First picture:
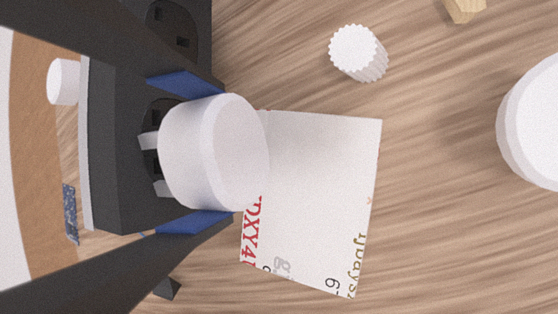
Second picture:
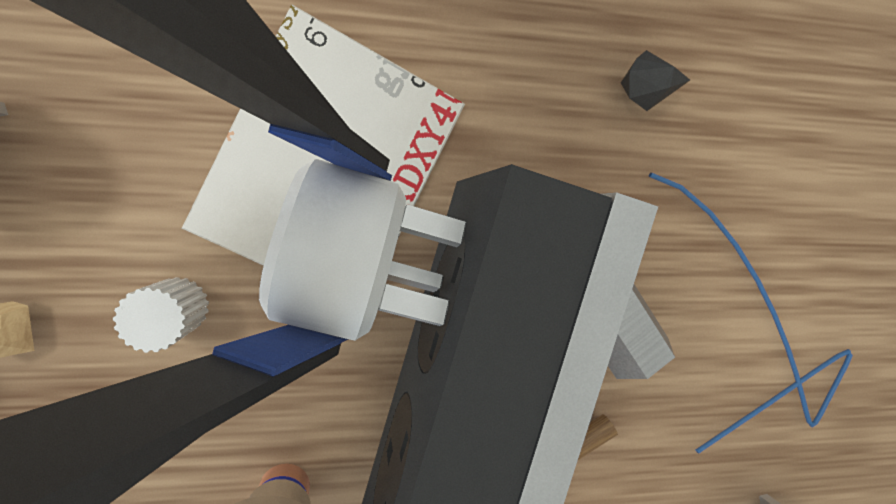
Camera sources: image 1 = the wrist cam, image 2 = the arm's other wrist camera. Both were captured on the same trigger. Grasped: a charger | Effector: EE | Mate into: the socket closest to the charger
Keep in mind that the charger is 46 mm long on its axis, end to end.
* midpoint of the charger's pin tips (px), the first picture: (164, 157)
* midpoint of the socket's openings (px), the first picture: (172, 141)
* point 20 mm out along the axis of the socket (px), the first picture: (201, 138)
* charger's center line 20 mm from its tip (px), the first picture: (195, 155)
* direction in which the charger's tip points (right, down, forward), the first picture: [-0.86, 0.05, 0.50]
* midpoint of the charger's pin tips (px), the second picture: (445, 279)
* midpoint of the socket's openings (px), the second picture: (439, 301)
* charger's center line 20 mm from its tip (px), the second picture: (377, 261)
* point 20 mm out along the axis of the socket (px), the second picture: (374, 284)
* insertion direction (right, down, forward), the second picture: [0.95, 0.27, 0.18]
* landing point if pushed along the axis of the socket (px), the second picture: (450, 281)
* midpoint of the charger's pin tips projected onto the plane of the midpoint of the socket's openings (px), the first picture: (163, 157)

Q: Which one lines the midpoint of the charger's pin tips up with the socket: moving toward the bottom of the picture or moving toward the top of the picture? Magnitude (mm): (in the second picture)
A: 6.6 mm down

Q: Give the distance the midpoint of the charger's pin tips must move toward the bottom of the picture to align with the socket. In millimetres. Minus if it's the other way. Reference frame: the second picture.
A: 6.6

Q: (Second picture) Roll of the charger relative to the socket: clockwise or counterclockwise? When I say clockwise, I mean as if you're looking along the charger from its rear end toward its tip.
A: counterclockwise

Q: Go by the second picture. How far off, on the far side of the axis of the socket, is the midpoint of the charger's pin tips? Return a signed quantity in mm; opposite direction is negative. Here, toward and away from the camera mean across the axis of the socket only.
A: -7.0

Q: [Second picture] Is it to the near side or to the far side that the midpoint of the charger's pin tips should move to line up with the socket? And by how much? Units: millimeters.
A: 7.0 mm to the far side

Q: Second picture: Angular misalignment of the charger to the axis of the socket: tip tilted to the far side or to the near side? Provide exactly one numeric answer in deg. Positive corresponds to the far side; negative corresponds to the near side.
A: -1.1

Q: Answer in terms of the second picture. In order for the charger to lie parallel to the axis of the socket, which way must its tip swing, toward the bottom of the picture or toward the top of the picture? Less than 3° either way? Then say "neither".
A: neither

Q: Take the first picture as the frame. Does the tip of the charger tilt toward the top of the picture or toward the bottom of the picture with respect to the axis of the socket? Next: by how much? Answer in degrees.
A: 0.2° down
